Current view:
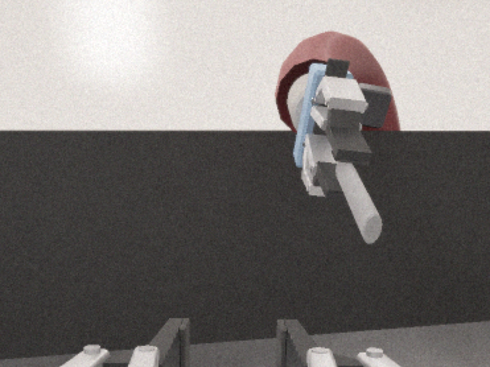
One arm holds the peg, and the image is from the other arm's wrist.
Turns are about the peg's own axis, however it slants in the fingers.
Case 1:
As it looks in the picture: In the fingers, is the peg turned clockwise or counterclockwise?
counterclockwise
